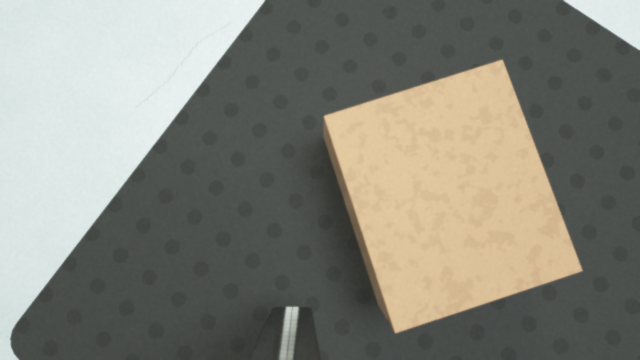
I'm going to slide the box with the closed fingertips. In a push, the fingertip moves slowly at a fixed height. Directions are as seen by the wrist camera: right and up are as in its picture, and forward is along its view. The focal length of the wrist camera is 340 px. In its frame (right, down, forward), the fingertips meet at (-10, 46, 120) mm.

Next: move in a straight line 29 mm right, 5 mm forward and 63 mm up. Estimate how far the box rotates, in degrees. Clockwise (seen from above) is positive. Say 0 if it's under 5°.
25

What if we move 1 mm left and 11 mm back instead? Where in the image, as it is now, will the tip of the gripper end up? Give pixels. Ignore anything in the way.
(286, 323)
